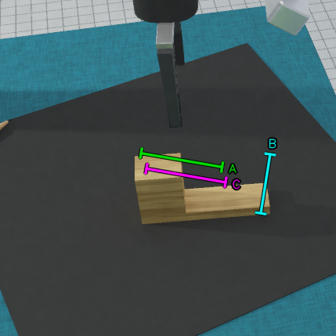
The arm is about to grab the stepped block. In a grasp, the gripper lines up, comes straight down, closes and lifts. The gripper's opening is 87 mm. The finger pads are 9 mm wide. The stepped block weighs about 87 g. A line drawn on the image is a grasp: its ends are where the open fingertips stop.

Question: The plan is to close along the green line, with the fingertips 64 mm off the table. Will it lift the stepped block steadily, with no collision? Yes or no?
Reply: No
